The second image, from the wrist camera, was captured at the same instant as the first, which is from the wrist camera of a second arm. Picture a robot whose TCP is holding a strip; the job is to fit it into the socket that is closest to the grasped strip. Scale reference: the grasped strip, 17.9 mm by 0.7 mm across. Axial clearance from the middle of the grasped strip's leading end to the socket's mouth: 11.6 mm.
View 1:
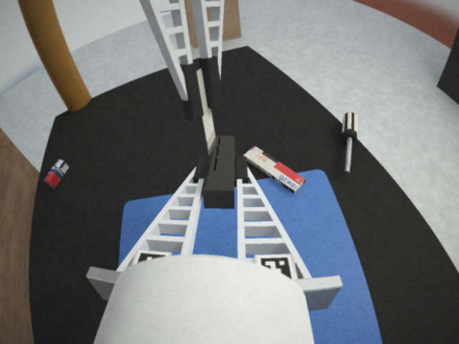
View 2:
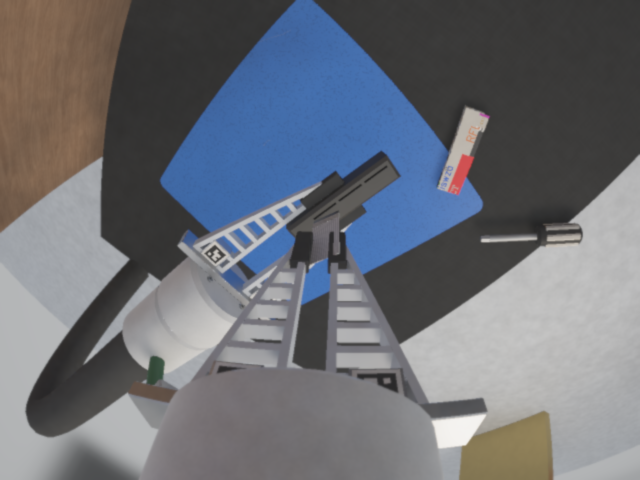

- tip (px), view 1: (212, 147)
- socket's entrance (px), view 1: (215, 163)
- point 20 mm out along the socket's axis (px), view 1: (214, 136)
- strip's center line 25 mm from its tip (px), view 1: (206, 113)
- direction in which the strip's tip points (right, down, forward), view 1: [0.11, 0.79, 0.60]
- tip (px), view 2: (326, 216)
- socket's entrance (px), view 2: (324, 211)
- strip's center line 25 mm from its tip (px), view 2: (324, 234)
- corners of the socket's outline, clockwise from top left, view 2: (313, 218), (335, 202), (336, 203), (314, 219)
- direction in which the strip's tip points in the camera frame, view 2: [0.05, -0.47, 0.88]
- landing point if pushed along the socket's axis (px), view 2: (324, 209)
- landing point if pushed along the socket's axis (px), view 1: (213, 163)
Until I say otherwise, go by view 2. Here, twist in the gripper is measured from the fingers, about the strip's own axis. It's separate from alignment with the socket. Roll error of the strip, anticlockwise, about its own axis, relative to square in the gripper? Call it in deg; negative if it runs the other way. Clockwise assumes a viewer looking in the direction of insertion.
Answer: 27
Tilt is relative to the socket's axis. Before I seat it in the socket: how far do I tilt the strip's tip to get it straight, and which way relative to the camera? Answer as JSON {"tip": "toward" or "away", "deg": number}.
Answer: {"tip": "toward", "deg": 3}
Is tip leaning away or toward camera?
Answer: away
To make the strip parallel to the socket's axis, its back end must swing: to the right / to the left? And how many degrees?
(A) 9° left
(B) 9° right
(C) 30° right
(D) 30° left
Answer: B
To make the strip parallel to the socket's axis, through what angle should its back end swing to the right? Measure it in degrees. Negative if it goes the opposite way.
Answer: 9
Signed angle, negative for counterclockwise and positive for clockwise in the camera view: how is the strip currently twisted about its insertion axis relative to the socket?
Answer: 10°
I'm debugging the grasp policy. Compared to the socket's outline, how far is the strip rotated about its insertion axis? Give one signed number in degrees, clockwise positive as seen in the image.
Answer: 10°
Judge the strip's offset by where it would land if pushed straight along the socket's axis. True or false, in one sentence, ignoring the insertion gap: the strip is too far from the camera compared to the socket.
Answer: False, it is not too far from the camera.
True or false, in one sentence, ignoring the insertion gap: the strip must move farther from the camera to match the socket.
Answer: True, it must move farther from the camera.
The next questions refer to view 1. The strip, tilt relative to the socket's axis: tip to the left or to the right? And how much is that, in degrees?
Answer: 7° right
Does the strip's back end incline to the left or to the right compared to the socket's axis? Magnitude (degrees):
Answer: 7° left
